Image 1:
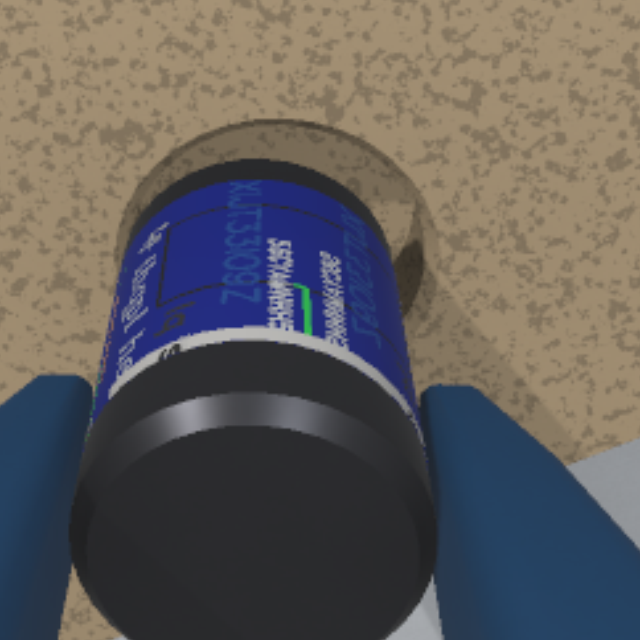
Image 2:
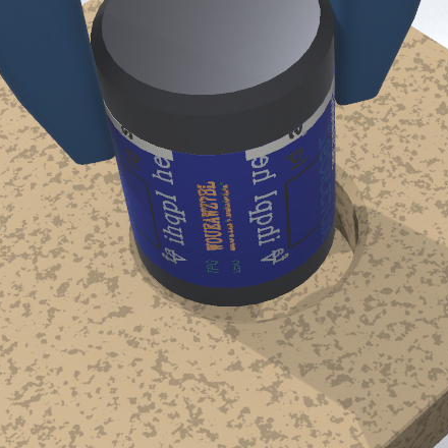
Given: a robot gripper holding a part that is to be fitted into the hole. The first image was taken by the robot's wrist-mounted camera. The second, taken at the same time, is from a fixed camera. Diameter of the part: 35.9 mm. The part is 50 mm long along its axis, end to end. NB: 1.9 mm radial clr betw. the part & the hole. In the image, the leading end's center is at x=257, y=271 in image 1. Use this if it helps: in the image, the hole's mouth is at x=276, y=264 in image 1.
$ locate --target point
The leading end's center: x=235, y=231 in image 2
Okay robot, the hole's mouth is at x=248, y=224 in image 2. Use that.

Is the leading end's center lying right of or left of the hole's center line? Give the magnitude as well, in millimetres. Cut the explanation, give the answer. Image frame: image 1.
Left, 2.6 mm
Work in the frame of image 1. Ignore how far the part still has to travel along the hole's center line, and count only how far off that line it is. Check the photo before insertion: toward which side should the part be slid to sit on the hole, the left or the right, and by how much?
The right, 2.6 mm
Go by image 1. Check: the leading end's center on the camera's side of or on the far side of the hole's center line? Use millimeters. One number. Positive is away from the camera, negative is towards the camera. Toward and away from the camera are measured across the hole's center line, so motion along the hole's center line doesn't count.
+0.9
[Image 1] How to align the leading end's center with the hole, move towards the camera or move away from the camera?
Towards
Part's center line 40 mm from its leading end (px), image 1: x=253, y=486
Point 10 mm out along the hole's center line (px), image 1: x=277, y=308
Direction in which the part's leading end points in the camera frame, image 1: [0.03, -0.36, 0.93]
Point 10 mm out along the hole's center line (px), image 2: x=244, y=188
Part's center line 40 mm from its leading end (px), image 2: x=216, y=66
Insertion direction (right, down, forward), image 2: [0.05, 0.57, 0.82]
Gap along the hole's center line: 0.2 mm
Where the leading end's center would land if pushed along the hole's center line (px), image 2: x=235, y=232
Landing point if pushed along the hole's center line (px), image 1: x=257, y=270
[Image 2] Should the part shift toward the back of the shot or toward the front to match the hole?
Toward the back
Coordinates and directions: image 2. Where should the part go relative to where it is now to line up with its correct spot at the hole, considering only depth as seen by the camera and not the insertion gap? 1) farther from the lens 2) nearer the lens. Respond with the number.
1
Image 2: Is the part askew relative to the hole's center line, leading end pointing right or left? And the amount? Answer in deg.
0 degrees
